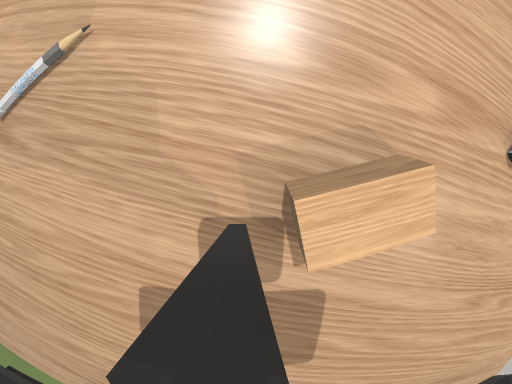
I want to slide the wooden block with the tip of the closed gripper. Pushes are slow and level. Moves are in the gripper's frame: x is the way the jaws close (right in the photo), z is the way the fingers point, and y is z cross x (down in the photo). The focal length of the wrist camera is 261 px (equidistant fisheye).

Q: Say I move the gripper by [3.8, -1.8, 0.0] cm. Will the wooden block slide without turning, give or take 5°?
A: No.

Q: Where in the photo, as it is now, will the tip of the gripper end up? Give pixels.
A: [314, 201]

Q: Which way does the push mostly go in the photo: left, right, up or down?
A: right
